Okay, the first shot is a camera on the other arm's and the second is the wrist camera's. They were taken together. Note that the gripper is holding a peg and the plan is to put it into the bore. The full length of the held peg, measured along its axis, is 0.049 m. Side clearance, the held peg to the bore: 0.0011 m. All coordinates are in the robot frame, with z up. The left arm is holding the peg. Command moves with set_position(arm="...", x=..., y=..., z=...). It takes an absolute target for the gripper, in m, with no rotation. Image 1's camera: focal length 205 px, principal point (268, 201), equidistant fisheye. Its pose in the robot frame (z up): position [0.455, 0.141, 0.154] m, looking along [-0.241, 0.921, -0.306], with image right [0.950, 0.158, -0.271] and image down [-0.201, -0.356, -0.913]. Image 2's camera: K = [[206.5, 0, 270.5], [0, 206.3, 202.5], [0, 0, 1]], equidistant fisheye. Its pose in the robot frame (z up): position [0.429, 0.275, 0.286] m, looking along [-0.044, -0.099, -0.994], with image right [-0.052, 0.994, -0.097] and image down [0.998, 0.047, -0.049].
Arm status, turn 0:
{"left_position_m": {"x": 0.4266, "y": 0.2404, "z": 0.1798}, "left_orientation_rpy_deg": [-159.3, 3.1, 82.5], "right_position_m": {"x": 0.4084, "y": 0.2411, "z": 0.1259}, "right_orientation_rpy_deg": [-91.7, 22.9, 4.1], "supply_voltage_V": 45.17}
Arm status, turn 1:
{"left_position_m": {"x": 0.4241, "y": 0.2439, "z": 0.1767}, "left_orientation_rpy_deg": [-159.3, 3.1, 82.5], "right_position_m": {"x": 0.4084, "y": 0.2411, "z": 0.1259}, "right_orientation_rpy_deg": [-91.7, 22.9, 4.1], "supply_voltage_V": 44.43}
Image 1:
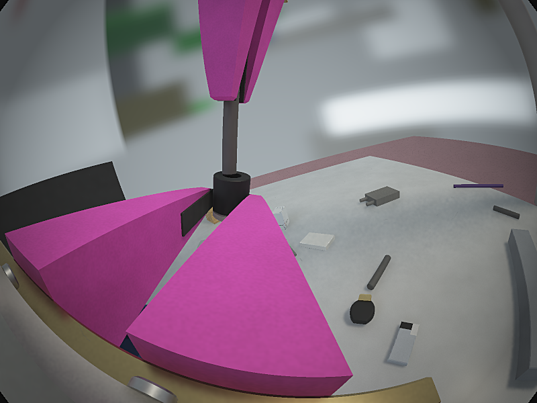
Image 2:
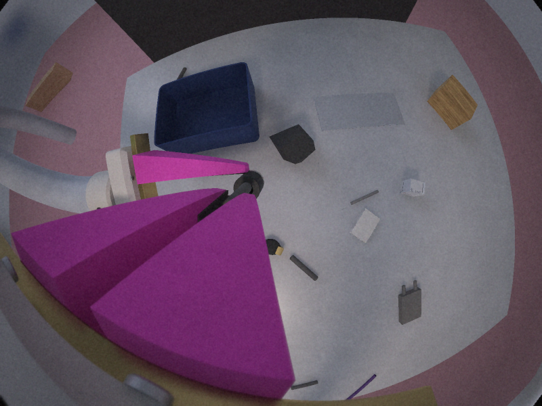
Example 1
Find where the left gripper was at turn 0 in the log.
{"x": 0.4266, "y": 0.2404, "z": 0.1798}

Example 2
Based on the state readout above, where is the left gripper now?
{"x": 0.4241, "y": 0.2439, "z": 0.1767}
